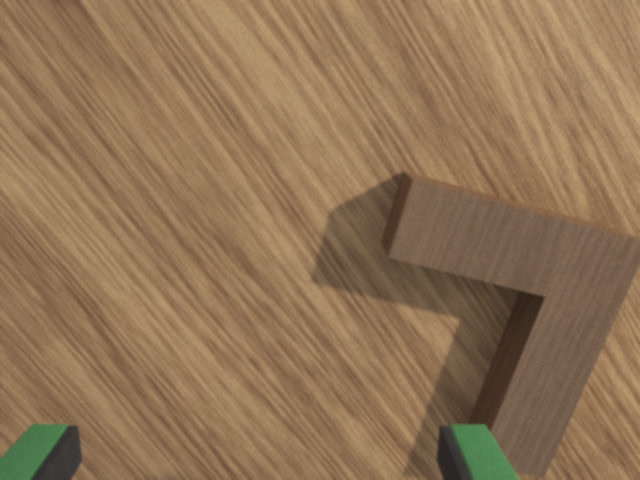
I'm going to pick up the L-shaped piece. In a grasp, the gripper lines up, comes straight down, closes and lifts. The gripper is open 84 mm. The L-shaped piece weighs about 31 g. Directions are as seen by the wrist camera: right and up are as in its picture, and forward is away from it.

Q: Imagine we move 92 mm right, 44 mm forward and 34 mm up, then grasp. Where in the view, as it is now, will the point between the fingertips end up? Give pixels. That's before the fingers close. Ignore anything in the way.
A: (566, 284)

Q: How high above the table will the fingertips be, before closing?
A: 6 mm

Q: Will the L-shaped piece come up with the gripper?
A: Yes

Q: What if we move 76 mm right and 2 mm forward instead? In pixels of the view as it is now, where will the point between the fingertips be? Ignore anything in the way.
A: (579, 439)

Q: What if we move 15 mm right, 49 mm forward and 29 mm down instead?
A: (322, 474)

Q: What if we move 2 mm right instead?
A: (269, 442)

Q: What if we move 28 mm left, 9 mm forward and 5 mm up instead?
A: (154, 406)

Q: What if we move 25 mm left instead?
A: (153, 442)
